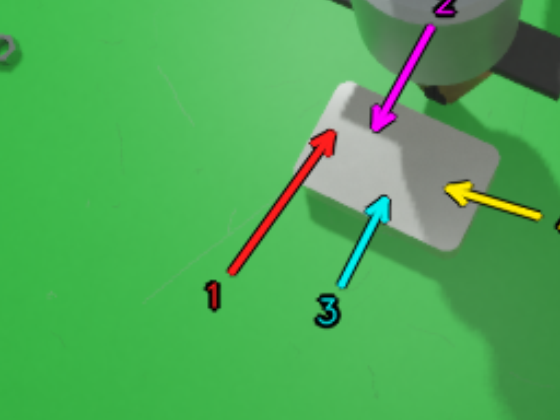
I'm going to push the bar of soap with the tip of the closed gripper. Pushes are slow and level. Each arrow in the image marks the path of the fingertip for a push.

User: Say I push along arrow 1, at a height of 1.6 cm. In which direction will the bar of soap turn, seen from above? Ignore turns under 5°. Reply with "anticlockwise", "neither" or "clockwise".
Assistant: clockwise
